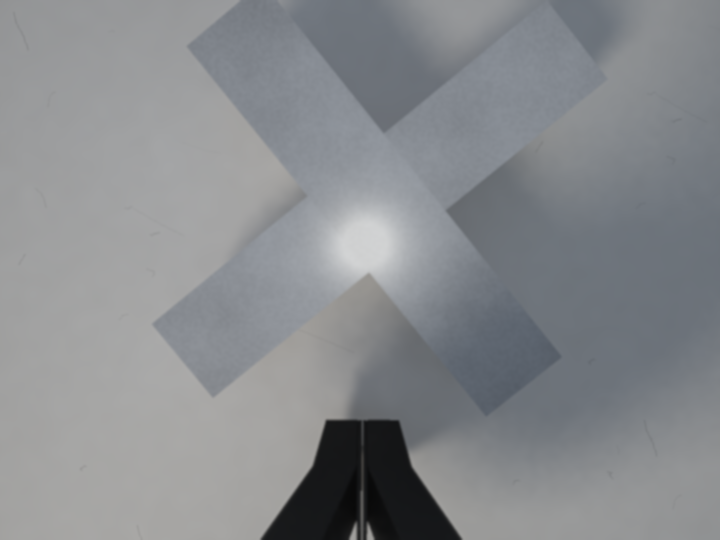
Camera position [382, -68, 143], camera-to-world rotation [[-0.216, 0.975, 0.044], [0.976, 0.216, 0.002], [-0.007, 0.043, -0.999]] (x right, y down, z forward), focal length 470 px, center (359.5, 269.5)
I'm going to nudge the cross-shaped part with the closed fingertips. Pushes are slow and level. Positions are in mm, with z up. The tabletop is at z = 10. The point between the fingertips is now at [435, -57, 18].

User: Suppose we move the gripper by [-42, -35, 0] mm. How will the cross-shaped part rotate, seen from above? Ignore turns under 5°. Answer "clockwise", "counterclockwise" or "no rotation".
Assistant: clockwise

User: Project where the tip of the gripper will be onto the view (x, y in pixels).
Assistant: [269, 268]

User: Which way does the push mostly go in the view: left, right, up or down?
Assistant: up

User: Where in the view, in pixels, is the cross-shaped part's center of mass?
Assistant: [374, 209]

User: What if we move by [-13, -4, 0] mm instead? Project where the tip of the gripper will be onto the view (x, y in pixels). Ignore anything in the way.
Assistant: [359, 398]

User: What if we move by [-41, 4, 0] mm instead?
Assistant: [410, 304]

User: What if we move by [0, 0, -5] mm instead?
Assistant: [362, 439]
